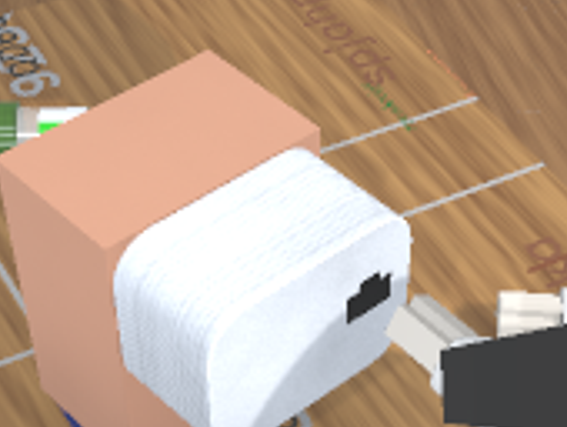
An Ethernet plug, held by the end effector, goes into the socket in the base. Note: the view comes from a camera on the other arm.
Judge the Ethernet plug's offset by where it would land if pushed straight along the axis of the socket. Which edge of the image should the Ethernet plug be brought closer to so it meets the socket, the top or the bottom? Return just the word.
bottom
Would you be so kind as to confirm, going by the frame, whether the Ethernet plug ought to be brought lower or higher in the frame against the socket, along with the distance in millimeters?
Lower, 1.6 mm
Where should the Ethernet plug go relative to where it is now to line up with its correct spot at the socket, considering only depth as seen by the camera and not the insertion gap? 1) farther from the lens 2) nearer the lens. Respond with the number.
1
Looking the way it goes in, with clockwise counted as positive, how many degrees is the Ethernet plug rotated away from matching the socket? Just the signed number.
+32
